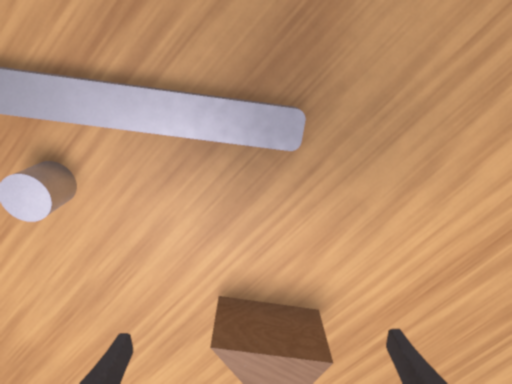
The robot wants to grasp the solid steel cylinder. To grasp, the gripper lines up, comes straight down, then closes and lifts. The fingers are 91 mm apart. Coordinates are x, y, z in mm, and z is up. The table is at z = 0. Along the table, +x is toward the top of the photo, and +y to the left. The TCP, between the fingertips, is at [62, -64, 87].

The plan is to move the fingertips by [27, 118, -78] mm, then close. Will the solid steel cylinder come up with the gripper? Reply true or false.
true
